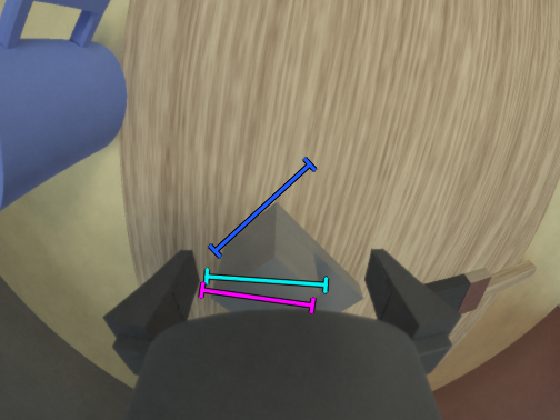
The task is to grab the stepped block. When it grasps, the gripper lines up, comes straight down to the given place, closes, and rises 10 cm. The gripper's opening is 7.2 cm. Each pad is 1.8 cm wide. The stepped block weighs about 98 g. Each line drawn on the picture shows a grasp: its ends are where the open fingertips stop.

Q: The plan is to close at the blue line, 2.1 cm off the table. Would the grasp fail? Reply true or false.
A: true
